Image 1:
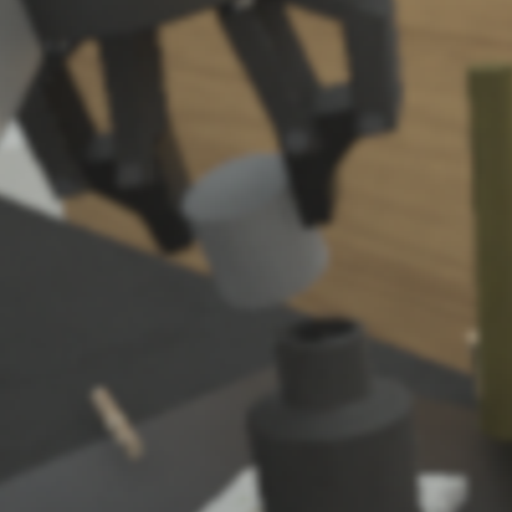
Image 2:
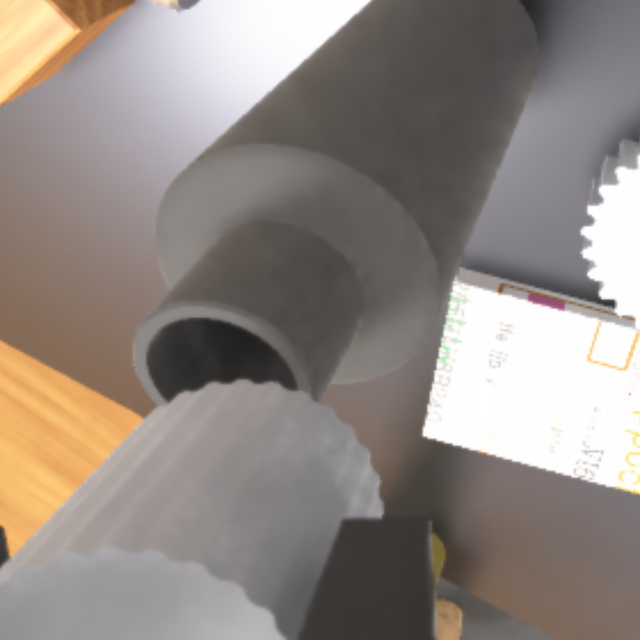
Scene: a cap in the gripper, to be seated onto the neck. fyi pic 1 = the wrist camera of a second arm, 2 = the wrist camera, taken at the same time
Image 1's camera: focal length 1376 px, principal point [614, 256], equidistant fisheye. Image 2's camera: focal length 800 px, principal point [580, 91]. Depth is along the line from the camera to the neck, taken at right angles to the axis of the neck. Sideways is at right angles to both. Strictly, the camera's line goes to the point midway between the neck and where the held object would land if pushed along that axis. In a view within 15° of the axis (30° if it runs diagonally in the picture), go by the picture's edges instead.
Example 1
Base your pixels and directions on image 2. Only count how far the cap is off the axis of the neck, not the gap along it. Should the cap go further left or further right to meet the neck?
left
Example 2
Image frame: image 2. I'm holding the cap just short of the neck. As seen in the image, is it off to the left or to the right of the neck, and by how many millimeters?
To the right, 8 mm
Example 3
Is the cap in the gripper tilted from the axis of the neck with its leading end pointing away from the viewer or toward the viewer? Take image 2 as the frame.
Away
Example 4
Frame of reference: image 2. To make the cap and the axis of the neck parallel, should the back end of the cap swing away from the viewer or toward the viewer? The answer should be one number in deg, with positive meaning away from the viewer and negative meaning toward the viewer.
21.6
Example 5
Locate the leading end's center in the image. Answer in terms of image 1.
[274, 272]
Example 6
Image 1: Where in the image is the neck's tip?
[318, 329]
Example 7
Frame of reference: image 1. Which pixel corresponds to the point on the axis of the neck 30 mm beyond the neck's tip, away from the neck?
[303, 189]
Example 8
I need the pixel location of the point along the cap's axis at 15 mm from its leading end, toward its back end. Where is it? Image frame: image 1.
[249, 214]
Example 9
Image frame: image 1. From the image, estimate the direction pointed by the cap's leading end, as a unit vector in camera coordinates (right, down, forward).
[0.21, 0.79, 0.57]
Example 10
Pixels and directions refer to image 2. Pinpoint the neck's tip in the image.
[222, 379]
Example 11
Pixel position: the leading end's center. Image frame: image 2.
[246, 508]
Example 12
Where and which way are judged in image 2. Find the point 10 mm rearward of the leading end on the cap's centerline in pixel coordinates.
[198, 590]
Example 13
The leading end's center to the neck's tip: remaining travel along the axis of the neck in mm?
12 mm
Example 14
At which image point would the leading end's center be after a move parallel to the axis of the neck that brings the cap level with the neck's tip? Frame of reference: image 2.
[305, 401]
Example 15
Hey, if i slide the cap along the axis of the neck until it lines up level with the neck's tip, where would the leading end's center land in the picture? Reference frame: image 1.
[281, 328]
